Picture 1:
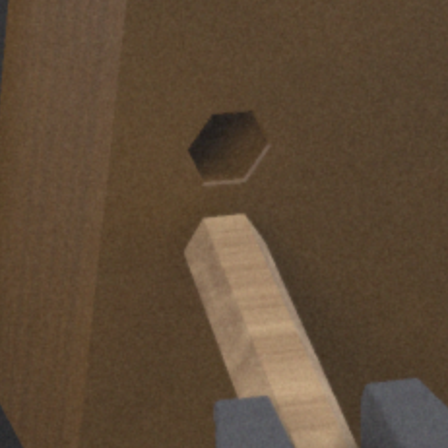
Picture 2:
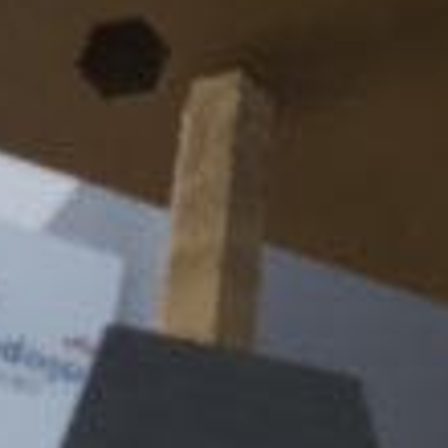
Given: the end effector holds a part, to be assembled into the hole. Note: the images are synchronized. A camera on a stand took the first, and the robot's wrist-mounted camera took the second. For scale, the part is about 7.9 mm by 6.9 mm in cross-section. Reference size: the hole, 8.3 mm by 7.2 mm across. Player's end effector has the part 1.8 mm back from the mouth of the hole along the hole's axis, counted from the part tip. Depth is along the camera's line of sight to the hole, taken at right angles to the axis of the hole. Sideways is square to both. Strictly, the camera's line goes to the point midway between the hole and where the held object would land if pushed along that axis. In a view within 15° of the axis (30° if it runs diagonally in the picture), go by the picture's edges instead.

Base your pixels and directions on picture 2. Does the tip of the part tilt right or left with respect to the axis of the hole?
right
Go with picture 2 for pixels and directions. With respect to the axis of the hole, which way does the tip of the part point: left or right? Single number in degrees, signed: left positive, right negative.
-5
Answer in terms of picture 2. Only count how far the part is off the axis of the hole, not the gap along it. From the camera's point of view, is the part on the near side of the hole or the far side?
The far side.
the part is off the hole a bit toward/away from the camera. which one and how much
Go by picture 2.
away, 3.6 mm
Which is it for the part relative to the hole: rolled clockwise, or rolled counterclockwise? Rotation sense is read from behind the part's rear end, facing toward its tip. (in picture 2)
counterclockwise
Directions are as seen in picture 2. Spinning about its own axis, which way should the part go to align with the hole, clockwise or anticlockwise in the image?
It should go clockwise.
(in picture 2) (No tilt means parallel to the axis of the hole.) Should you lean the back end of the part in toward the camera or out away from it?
toward
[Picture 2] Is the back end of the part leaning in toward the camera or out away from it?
away
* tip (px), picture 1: (223, 246)
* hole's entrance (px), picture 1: (228, 148)
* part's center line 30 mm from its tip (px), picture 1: (297, 425)
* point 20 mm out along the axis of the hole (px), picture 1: (320, 254)
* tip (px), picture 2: (228, 106)
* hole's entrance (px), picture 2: (125, 59)
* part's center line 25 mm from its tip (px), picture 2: (206, 313)
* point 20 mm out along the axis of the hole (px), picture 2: (118, 173)
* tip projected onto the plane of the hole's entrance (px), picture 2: (228, 96)
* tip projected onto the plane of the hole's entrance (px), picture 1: (216, 236)
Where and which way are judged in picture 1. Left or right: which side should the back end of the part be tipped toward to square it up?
Right
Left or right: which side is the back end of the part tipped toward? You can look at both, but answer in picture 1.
Left
